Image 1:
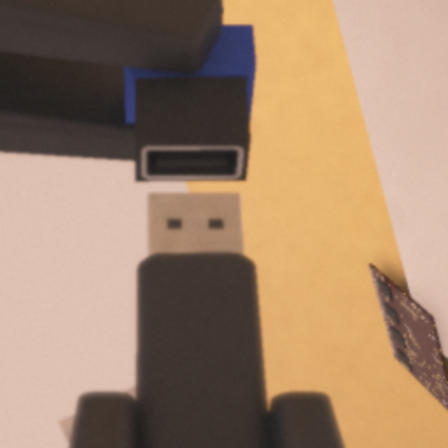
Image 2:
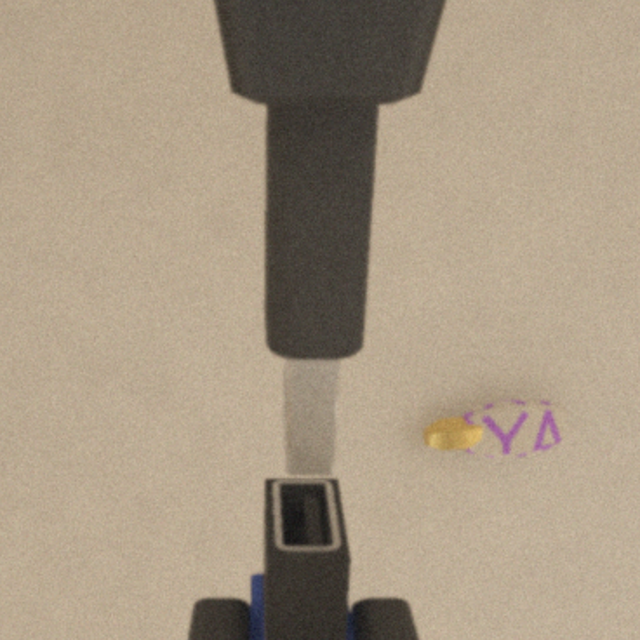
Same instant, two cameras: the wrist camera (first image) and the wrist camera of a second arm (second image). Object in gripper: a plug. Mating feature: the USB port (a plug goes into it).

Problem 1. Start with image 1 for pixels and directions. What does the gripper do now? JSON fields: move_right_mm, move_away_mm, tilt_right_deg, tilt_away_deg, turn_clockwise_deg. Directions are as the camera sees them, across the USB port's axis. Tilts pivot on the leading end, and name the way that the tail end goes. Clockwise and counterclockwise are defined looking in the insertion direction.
{"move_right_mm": 0.0, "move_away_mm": 0.0, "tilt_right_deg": 0, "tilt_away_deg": 0, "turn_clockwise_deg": 0}
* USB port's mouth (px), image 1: (191, 162)
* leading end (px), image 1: (193, 203)
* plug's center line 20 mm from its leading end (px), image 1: (197, 324)
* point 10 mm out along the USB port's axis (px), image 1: (193, 216)
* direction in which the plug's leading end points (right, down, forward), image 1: [0.01, -0.81, 0.59]
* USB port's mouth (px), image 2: (305, 513)
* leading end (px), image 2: (307, 447)
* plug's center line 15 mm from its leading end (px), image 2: (312, 299)
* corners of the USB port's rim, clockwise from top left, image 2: (278, 482), (325, 482), (334, 547), (282, 547)
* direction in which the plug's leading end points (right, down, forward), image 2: [0.00, 0.85, 0.53]
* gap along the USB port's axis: 7.6 mm
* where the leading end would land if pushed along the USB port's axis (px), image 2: (305, 513)
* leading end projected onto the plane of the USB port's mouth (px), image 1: (191, 162)
